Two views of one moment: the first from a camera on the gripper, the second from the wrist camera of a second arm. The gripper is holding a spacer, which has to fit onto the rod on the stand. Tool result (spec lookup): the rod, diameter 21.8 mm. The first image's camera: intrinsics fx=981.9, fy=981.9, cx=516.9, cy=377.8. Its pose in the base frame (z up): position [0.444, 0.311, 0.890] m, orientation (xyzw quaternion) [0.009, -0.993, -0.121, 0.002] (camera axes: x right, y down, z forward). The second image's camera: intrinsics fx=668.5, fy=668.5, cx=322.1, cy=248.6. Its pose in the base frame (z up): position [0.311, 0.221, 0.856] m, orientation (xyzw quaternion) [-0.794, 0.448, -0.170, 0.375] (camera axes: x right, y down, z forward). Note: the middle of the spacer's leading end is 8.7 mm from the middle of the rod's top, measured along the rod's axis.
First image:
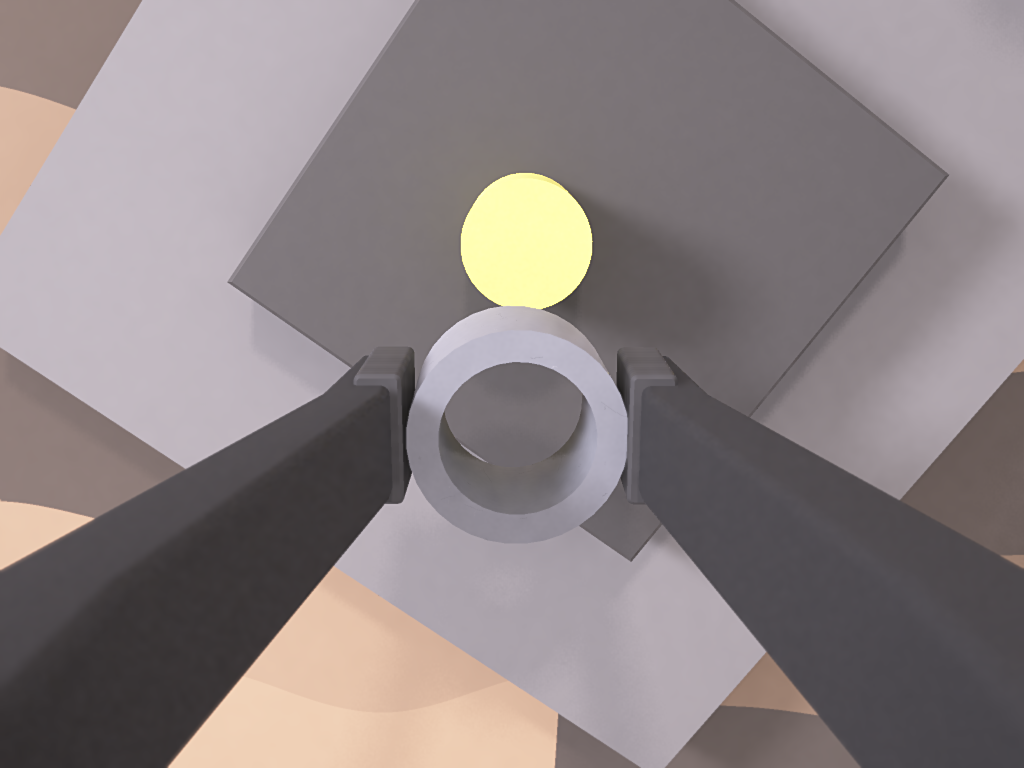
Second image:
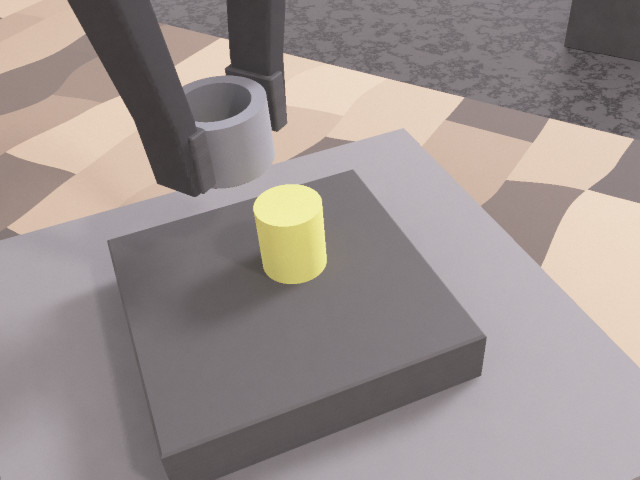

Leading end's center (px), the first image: (512, 401)
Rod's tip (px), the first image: (526, 245)
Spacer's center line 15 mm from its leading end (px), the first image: (516, 427)
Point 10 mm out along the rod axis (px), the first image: (527, 252)
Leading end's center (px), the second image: (227, 159)
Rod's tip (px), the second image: (287, 204)
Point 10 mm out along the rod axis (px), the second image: (284, 178)
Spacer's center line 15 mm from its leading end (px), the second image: (218, 119)
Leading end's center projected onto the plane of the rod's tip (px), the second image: (231, 180)
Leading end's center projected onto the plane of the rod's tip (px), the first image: (513, 387)

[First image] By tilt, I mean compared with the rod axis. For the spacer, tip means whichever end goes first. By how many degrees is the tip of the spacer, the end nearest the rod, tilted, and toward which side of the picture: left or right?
2.1° to the left

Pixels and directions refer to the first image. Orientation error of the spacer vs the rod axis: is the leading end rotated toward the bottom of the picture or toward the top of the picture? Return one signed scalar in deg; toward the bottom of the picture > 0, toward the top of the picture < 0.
0.5

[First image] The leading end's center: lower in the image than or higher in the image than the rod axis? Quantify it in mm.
Lower, 24.4 mm

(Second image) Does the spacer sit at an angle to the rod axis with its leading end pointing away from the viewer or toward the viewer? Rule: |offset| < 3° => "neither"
neither

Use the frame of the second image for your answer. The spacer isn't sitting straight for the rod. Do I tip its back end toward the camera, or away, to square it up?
Away
